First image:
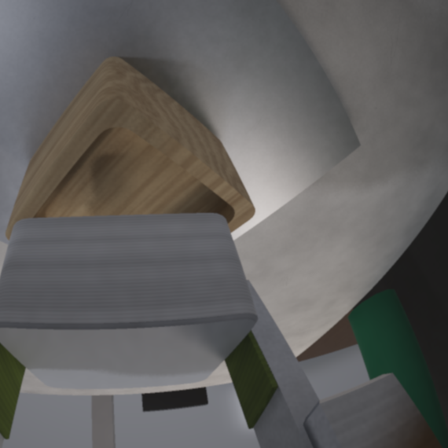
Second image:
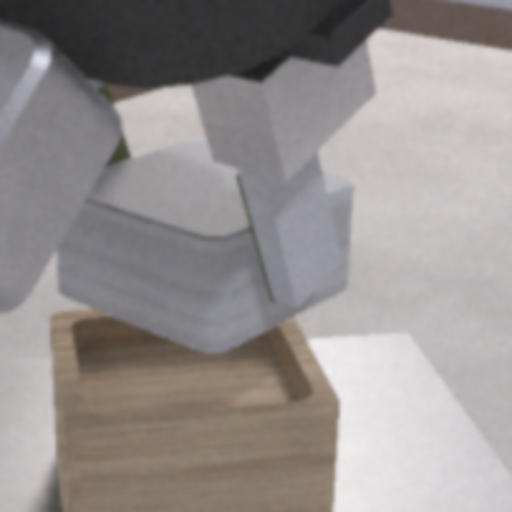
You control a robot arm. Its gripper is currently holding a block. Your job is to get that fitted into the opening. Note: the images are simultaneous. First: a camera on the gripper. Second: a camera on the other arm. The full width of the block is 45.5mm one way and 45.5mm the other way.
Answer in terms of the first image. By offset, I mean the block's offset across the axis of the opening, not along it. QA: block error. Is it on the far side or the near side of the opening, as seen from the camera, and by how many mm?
Far side, 3 mm
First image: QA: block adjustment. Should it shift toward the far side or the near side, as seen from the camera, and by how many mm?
Near side, 3 mm
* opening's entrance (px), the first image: (128, 225)
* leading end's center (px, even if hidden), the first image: (121, 277)
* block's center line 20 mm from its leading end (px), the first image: (124, 352)
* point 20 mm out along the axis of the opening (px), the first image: (132, 286)
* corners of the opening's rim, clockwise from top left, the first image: (113, 118), (241, 214), (137, 286), (19, 236)
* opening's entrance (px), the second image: (186, 356)
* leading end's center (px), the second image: (203, 290)
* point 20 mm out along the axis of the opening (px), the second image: (186, 270)
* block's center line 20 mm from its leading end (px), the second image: (204, 200)
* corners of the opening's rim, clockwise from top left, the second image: (69, 318), (269, 306), (318, 400), (87, 417)
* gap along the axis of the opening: 15 mm
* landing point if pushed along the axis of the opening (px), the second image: (203, 356)
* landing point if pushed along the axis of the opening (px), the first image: (120, 231)
